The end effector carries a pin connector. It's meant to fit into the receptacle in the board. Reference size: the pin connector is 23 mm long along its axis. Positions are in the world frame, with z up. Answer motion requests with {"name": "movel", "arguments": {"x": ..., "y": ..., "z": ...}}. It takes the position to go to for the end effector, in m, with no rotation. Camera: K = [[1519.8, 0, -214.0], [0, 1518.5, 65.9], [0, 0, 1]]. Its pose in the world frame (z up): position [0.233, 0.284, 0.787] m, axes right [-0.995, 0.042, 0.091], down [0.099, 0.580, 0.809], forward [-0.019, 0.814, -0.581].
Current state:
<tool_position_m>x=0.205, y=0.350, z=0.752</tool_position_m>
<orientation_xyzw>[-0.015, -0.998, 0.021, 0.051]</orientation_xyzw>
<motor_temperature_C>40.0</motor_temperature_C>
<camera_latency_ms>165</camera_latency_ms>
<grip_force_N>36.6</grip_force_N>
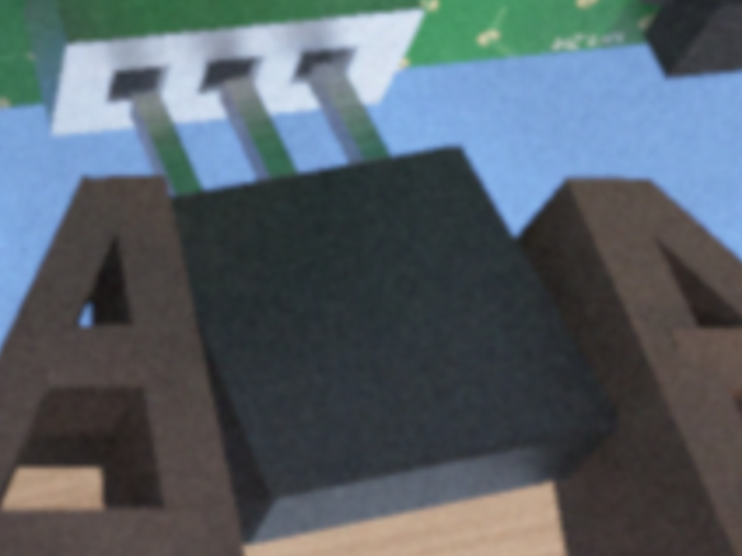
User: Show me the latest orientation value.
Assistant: [-0.015, -0.998, 0.021, 0.051]
